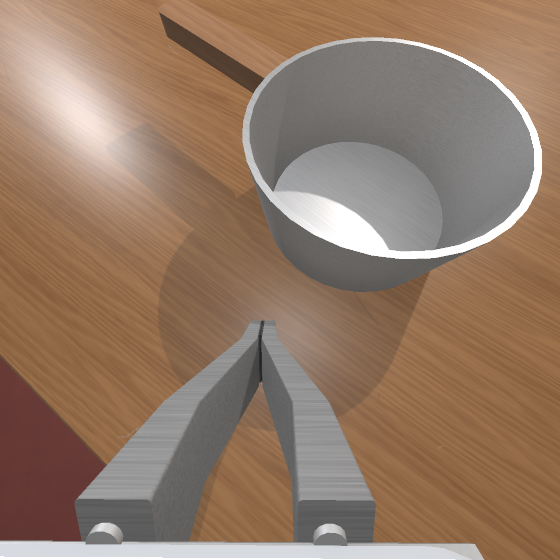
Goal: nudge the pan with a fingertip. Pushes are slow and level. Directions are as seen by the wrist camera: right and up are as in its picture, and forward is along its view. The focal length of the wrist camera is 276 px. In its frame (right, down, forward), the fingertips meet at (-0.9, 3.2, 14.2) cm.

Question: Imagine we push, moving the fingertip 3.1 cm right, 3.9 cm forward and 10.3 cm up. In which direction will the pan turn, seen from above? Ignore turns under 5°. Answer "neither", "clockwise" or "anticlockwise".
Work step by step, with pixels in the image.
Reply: The push goes from (263, 342) to (313, 171).
In the image, it goes mostly up.
The center of mass is at (357, 179).
The push's line passes left of the center of mass.
Pushing up, left of the center of mass, turns it clockwise.
Answer: clockwise

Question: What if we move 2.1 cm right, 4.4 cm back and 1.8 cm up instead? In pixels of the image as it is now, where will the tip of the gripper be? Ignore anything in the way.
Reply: (315, 319)

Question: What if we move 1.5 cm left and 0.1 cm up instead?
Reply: (233, 340)
